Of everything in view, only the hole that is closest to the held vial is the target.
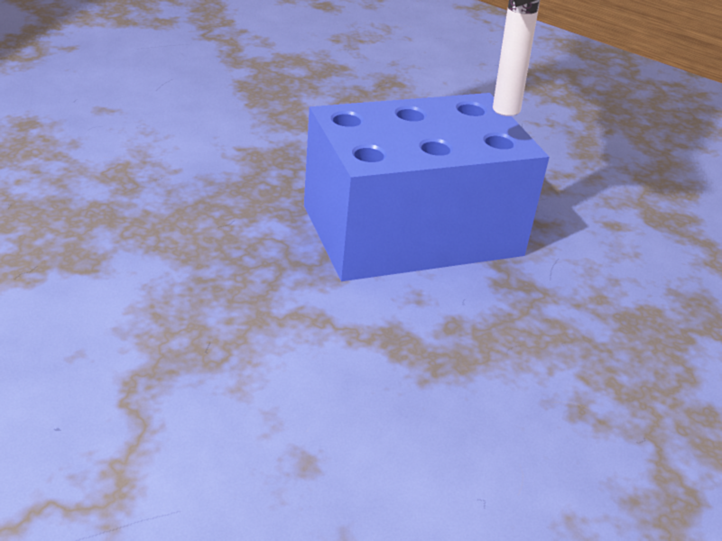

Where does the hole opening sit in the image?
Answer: [499, 140]

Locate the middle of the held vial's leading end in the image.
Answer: [506, 110]

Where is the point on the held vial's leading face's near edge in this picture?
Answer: [505, 116]

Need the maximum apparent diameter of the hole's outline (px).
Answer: 29 px

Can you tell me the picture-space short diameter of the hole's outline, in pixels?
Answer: 14 px

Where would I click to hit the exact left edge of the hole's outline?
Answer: [485, 138]

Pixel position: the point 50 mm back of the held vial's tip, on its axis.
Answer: [523, 8]

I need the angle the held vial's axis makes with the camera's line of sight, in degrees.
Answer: 64.0°

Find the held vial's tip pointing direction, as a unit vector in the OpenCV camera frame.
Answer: [-0.05, 0.79, 0.61]

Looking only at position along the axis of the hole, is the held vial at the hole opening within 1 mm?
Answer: no

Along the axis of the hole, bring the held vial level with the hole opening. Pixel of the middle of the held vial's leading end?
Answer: [499, 141]

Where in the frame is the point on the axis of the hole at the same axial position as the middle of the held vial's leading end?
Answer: [506, 109]

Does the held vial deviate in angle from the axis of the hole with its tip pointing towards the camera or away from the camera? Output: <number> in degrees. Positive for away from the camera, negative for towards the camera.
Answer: 0.0

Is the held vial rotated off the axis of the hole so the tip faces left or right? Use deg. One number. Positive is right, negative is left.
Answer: 2.3

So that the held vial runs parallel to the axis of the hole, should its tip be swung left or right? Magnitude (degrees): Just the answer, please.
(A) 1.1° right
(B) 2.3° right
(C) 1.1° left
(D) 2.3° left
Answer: D

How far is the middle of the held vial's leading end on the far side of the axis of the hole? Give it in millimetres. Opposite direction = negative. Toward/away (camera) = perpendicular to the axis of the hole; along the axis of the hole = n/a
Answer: -0.9

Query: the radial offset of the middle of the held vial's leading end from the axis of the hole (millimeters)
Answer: 1.0 mm
